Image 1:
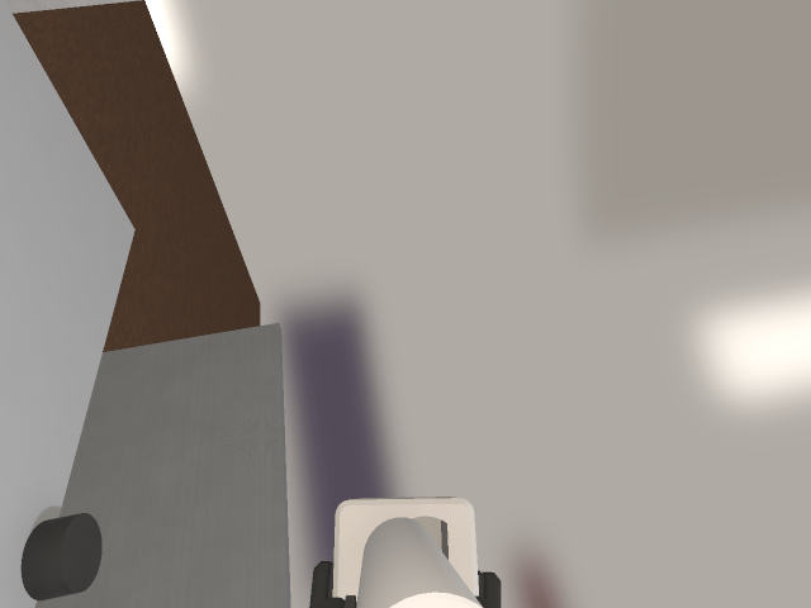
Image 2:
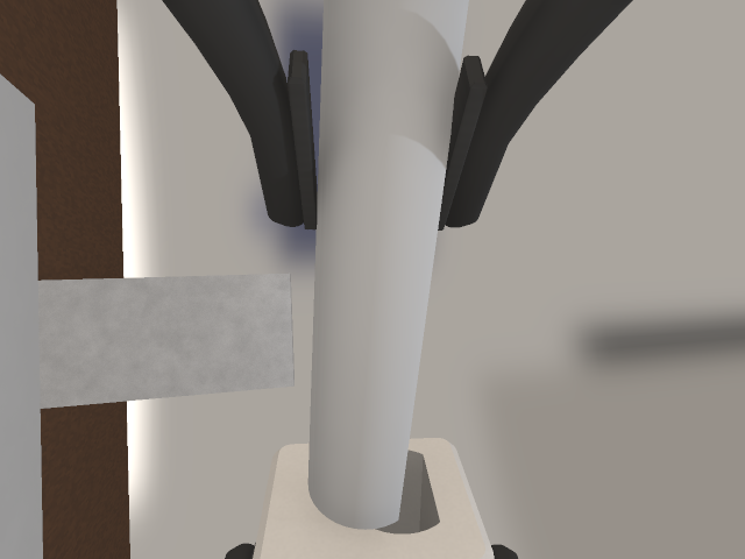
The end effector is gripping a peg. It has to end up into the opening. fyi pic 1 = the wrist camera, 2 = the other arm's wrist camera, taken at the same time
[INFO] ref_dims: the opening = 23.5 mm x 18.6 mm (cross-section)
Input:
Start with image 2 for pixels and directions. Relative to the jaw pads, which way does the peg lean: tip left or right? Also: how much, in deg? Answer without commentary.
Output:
Left, 3.1°
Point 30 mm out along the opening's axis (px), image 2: (402, 360)
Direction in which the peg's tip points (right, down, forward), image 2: [-0.08, 0.92, 0.37]
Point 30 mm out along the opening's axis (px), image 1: (429, 573)
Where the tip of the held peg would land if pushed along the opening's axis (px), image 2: (362, 487)
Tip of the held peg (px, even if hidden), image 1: (400, 557)
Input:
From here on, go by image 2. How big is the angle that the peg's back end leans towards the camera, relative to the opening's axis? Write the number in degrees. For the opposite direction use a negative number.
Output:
+2.7
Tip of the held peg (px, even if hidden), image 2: (362, 483)
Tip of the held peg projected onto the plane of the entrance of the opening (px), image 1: (400, 557)
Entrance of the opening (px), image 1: (426, 558)
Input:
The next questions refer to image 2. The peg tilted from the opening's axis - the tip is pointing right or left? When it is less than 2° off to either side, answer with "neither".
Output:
Left
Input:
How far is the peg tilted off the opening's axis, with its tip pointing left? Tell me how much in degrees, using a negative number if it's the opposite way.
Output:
+4.4
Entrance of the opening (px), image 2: (398, 486)
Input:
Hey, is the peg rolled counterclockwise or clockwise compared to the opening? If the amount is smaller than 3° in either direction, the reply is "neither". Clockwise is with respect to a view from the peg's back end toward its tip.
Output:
neither
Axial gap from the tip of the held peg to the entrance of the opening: 1.0 mm
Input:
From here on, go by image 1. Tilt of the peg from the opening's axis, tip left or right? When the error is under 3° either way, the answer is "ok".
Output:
Left
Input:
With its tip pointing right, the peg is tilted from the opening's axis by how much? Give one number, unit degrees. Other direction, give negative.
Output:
-4.1
